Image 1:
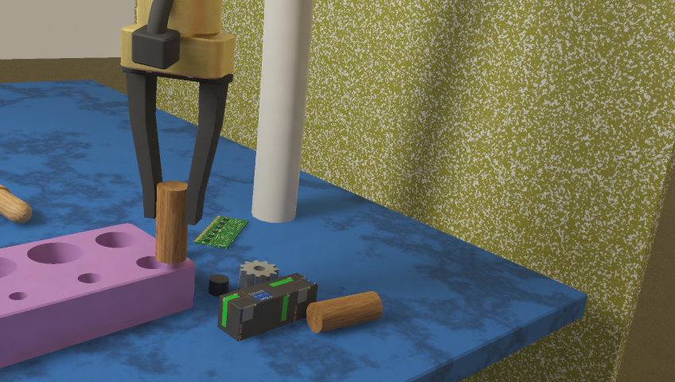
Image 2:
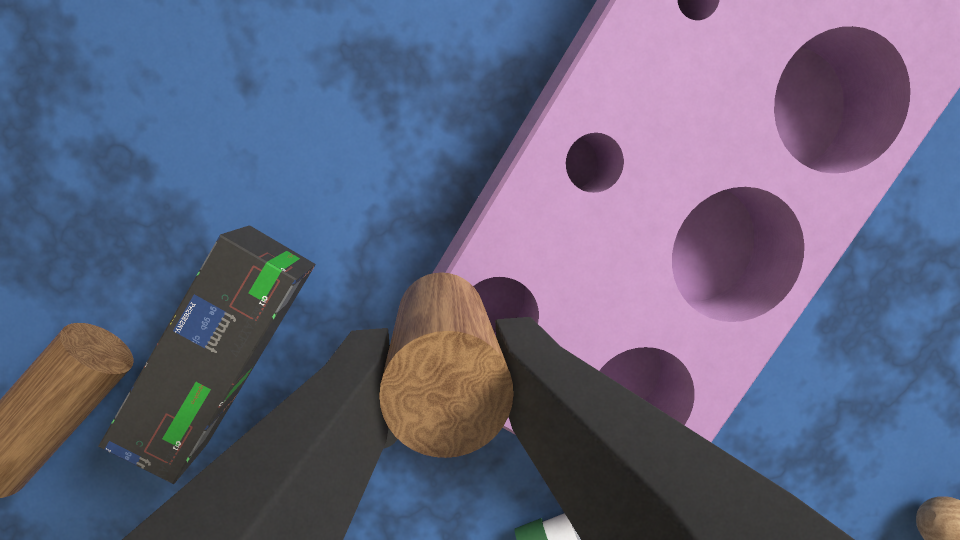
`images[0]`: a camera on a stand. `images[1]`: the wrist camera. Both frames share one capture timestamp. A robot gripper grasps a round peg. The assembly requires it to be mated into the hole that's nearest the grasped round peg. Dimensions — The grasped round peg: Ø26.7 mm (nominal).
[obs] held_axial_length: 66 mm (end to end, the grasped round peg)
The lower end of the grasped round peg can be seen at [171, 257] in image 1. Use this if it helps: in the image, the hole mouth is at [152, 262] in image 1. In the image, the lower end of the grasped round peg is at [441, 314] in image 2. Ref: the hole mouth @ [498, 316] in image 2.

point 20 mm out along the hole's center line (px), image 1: [153, 241]
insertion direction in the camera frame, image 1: [-0.12, 0.94, 0.31]
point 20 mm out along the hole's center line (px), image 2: [505, 334]
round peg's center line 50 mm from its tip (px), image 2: [445, 368]
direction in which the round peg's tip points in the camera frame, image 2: [-0.08, -0.17, 0.98]
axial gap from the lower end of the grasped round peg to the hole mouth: 11 mm
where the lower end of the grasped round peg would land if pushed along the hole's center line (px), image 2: [441, 306]
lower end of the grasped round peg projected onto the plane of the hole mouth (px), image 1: [170, 268]
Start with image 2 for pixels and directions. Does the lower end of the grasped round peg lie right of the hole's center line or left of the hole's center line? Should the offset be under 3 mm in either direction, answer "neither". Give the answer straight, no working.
left
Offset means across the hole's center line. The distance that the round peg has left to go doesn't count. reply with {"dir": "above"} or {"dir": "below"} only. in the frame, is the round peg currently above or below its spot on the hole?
{"dir": "above"}
